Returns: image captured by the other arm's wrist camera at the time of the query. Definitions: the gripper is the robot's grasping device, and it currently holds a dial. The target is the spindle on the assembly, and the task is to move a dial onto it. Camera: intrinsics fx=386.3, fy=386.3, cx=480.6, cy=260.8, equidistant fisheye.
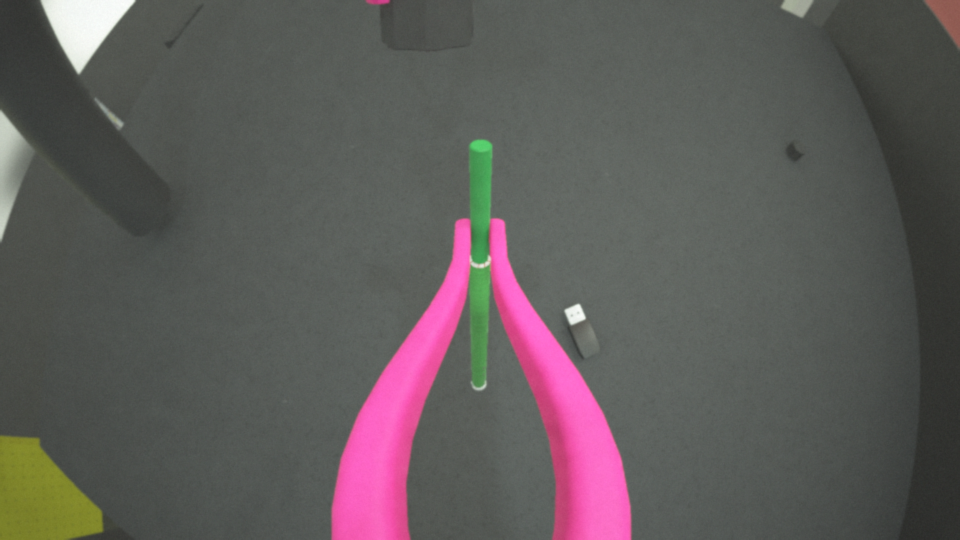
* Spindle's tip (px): (480, 144)
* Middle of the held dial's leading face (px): (427, 40)
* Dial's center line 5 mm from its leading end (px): (427, 18)
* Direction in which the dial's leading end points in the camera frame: [-0.05, 0.70, 0.71]
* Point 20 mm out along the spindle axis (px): (481, 69)
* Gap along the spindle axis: 27 mm
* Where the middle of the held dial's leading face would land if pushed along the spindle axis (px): (434, 147)
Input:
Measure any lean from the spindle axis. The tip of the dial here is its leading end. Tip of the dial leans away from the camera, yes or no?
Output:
No
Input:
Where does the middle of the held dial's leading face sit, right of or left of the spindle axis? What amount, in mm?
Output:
Left, 11 mm
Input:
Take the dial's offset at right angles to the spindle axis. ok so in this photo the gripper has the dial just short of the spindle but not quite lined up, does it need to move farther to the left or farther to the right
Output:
farther to the right
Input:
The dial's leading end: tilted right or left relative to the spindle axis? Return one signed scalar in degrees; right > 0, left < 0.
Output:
-2
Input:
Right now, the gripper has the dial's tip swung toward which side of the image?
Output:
Left
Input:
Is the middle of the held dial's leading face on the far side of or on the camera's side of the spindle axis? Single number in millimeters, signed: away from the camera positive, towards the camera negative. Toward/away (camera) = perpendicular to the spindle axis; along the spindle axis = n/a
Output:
-1
